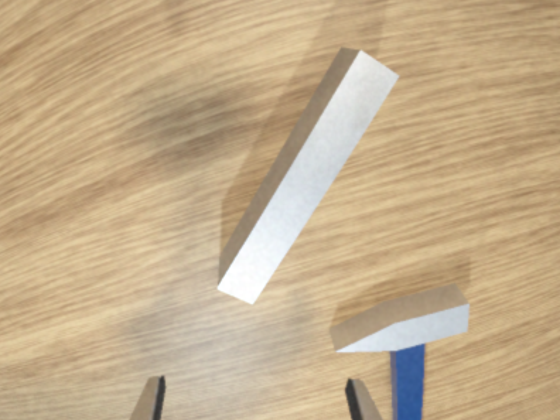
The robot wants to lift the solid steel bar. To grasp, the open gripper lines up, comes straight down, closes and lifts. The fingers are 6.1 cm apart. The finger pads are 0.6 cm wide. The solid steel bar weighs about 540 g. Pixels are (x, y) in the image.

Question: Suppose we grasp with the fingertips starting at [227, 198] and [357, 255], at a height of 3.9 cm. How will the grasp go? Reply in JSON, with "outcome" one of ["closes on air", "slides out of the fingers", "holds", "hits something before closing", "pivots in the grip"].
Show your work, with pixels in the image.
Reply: Way in: clear.
Between the pads: nothing. They close 0.8 cm short of it.
Answer: {"outcome": "closes on air"}
